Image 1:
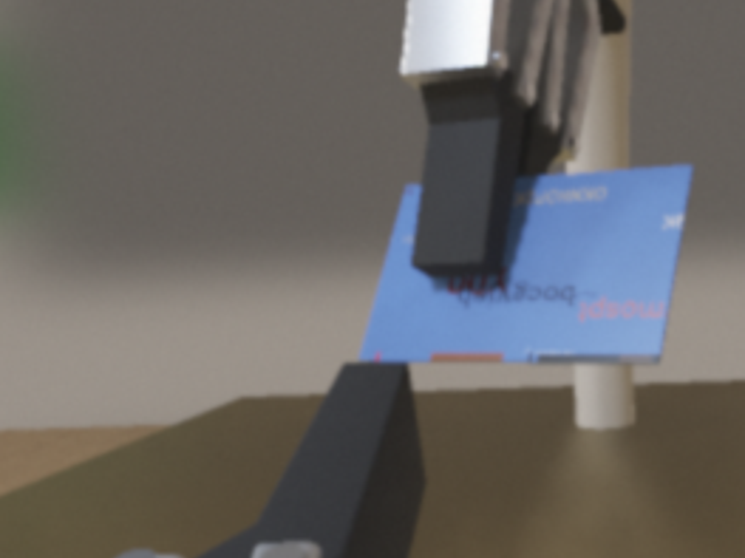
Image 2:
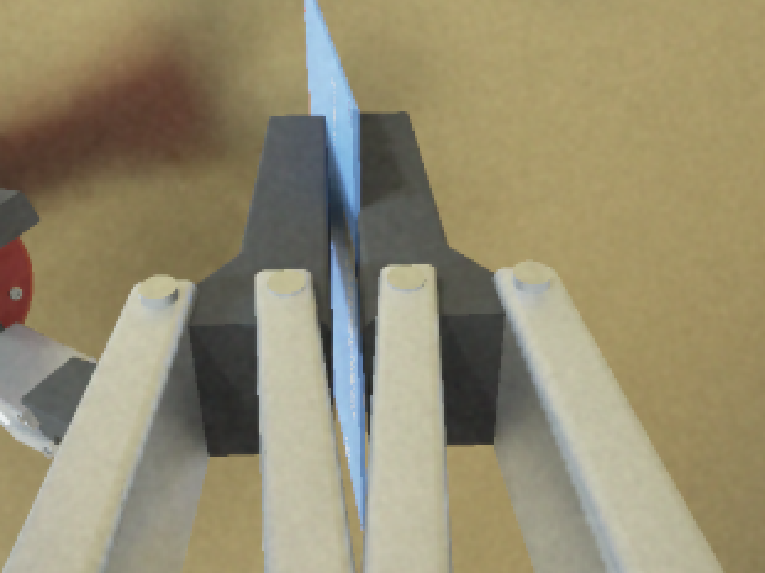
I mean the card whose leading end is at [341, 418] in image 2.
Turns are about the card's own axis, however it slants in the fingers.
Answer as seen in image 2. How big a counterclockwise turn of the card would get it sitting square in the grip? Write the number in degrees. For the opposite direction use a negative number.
-7.7
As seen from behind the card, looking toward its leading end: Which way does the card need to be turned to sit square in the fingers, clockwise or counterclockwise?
Clockwise
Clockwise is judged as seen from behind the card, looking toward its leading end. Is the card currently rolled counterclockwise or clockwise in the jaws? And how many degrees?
7.7° counterclockwise
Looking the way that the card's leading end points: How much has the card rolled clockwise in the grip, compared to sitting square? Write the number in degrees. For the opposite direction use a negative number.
-7.7
